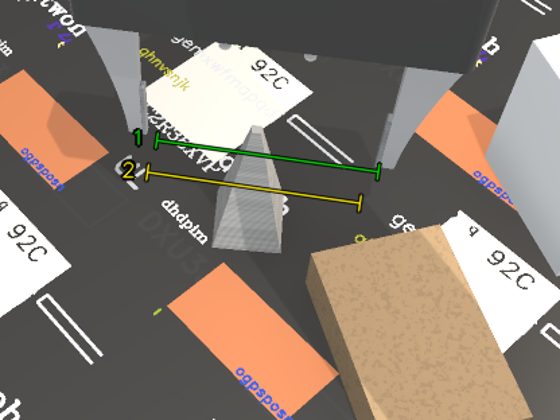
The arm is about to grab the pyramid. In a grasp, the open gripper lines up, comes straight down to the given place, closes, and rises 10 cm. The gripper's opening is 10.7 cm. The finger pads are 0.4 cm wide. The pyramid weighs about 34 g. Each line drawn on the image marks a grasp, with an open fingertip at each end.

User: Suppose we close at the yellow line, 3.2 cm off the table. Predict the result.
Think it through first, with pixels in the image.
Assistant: Open fingertips: (147, 172) and (360, 203)
Way in: clear.
The fingers overlap it by 4.6 cm from their tips.
Width at the pads: 2.2 cm
Once gripped, the pads press on it about 10° from head-on.
Weight: about 34 g
Center of mass: (250, 197), 0.0 cm horizontally from the middle of where it's gripped
The pads can hold that.
Answer: It's held firmly, and lifts cleanly.
